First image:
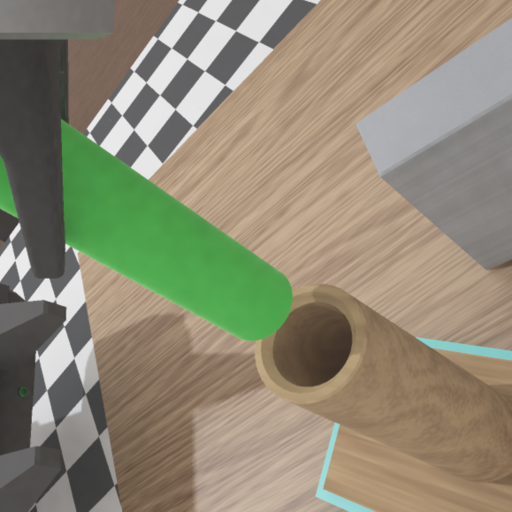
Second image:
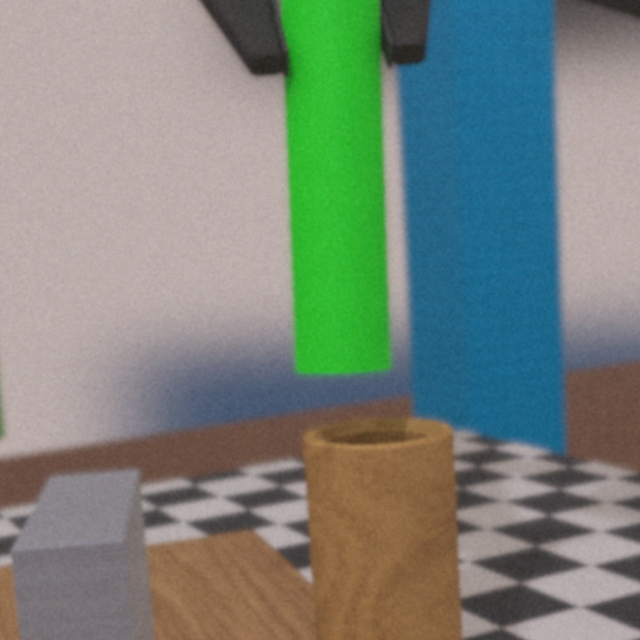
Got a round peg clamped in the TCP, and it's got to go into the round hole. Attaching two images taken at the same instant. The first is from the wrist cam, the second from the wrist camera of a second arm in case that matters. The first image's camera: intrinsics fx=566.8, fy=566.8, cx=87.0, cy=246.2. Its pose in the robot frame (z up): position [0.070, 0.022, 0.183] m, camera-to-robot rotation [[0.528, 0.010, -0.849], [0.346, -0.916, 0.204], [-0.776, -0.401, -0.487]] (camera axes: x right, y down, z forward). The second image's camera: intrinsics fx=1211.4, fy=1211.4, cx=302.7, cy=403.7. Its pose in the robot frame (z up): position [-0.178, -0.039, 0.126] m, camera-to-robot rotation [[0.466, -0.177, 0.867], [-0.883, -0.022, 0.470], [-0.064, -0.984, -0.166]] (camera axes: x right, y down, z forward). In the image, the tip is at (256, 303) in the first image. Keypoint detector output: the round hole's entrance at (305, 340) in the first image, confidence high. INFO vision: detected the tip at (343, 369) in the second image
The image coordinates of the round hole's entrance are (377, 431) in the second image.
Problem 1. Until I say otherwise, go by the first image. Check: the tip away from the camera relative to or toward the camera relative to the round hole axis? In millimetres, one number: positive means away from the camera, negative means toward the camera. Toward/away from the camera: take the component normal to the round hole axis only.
+5.3
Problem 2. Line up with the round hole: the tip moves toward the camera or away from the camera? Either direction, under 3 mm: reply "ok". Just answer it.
Toward
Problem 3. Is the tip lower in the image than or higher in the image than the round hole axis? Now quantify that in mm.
Higher, 1.8 mm
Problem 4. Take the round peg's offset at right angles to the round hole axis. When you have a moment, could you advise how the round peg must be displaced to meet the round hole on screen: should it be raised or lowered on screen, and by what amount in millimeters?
Lowered, 1.8 mm
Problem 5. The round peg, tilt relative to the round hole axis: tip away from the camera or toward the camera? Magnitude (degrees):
Away, 4°
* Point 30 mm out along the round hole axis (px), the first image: (201, 284)
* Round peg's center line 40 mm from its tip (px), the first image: (110, 213)
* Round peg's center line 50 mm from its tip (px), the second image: (331, 49)
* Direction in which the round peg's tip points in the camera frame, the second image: [0.04, 0.99, 0.10]
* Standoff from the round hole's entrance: 10.8 mm
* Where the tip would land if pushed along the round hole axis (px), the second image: (347, 436)
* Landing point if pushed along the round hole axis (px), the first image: (290, 322)
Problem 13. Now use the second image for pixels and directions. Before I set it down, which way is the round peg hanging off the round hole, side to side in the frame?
Left
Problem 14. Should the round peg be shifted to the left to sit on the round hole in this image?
No
